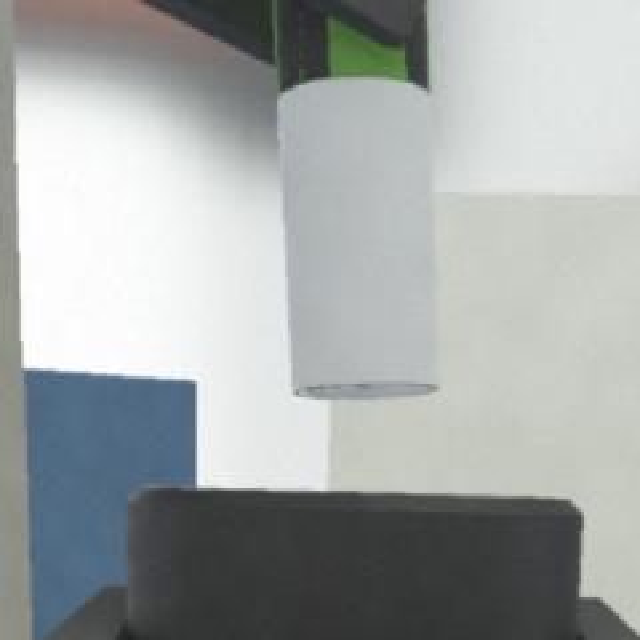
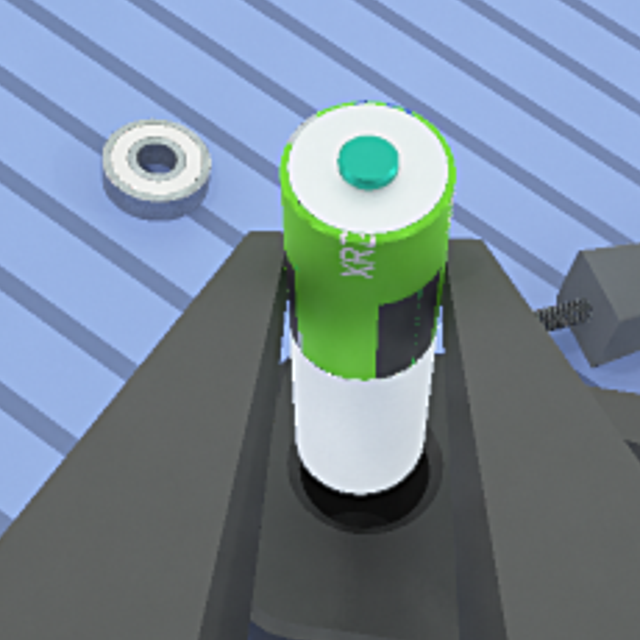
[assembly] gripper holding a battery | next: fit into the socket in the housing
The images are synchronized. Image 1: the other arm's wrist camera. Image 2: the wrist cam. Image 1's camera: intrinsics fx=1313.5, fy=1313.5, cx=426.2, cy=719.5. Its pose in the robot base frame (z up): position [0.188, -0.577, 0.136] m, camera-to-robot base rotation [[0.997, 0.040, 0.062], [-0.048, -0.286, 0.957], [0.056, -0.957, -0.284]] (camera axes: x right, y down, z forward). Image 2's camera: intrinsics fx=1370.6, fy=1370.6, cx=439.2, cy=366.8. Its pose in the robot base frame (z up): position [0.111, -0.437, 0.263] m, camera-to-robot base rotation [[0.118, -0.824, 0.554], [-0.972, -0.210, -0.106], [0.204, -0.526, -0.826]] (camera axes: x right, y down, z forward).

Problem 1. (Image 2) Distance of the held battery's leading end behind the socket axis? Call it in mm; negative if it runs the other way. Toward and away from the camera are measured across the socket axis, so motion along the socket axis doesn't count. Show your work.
Image 2: tip at [360, 436], socket at [365, 463]
Image 1: tip at [365, 394], socket at [381, 492]
Let g be the gap along the axis, d the offset away from image 2's camera, and s the offset to the right in image 2
s ≈ -0.9 mm
In image 2 it looks 2.9 mm out along the axis: 0.47 g + 0.88 d + 0.01 s = 2.9
In image 1 it looks 9.3 mm out along the axis: 1.0 g - 0.01 s = 9.3
Solving: g = 9.3 mm, d = -1.7 mm
=> -1.7

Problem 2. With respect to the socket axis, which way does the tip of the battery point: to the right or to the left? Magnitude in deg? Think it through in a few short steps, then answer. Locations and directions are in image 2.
Tip at [360, 436]
50 mm back along its center line: [368, 167]
If it were straight, that would be at [386, 140]
The difference has a component of 15.1 px to the left
At about 12.33 px/mm, that's 15.1 / 12.33 = 1.2 mm
Its back end leans asin(1.2 / 50) = 1° that way, so its tip points to the right
=> Right, 1°

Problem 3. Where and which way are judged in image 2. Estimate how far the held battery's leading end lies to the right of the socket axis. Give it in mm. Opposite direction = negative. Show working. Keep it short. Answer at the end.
Tip at [360, 436], socket at [365, 463]
Gap along the axis ≈ 9.3 mm
Pushed straight in, it lands at [356, 474]
Its miss has a component of 7.7 px to the left
Scale that way ≈ 8.43 px/mm
Offset = 7.7 / 8.43 = 0.9 mm
=> -0.9

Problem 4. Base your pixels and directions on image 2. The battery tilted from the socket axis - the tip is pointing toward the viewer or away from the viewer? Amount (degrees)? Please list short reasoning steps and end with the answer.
Tip at [360, 436]
50 mm back along its center line: [368, 167]
If it were straight, that would be at [386, 140]
The difference has a component of 27.8 px toward the viewer
At about 9.41 px/mm, that's 27.8 / 9.41 = 3.0 mm
Its back end leans asin(3.0 / 50) = 3° that way, so its tip points away from the viewer
=> Away, 3°
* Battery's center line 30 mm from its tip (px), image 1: [352, 63]
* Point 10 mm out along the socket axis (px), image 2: [369, 421]
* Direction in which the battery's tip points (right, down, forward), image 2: [-0.06, 0.48, 0.88]
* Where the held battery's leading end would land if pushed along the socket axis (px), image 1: [364, 492]
